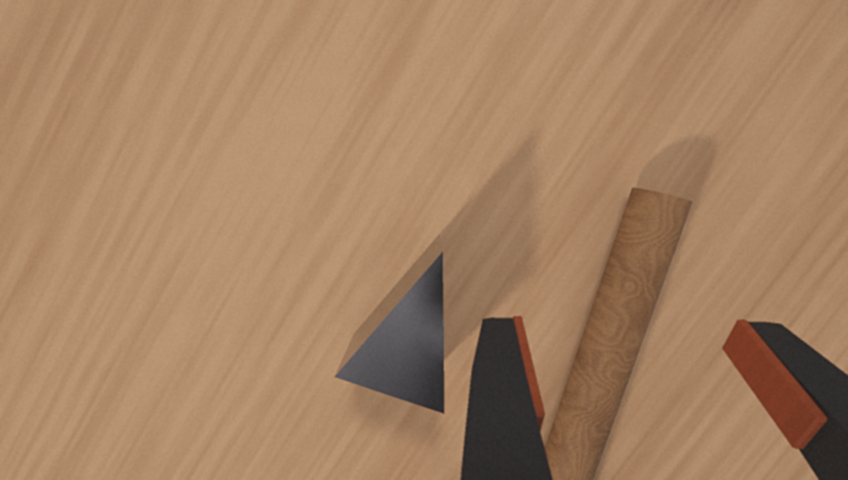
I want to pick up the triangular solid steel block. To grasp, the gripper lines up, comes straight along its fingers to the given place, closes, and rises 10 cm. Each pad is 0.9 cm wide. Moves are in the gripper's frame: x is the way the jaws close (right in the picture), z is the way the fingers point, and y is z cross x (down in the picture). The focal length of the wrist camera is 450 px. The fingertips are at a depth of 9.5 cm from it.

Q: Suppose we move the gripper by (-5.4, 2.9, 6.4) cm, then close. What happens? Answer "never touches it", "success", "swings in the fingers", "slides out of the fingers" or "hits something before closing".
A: success

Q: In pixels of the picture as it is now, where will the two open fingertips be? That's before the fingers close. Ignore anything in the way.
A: (333, 258) and (453, 260)

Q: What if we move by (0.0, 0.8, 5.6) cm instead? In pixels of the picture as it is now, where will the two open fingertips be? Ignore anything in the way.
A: (488, 222) and (624, 224)

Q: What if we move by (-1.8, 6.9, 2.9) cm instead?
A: (430, 410) and (555, 412)

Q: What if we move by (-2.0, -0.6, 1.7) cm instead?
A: (424, 258) and (610, 261)

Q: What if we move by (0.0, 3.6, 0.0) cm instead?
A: (501, 431) and (673, 434)

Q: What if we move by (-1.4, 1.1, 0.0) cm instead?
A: (449, 363) and (645, 366)

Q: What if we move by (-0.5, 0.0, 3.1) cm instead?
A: (482, 245) and (646, 247)

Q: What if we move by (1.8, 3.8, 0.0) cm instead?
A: (569, 437) and (739, 440)
